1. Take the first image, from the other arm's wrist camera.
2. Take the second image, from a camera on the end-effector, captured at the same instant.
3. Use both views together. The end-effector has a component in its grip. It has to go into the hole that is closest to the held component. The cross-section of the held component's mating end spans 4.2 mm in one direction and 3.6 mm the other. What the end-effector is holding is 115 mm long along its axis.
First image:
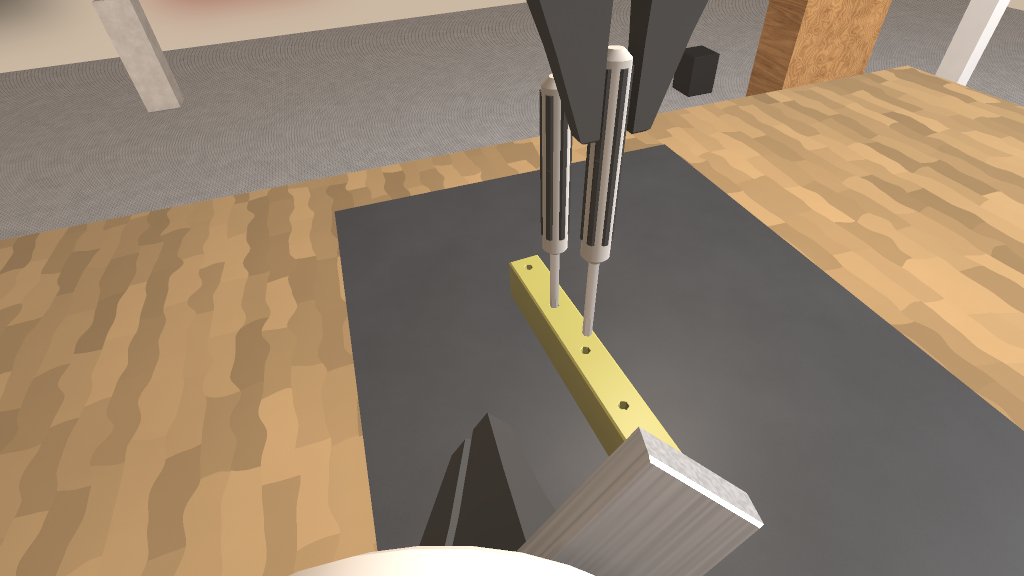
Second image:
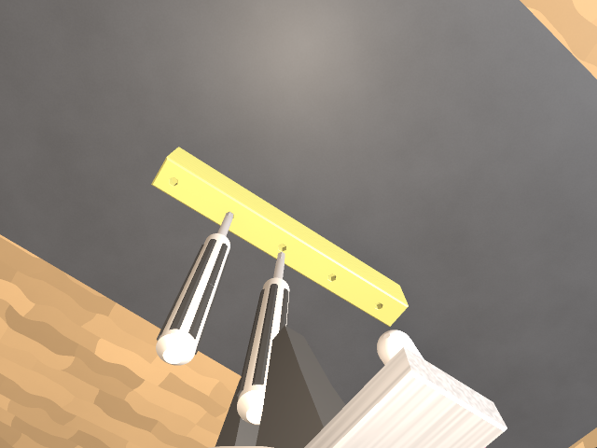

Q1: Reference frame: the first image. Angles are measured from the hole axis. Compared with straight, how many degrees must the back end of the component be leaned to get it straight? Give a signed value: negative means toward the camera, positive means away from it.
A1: -5°
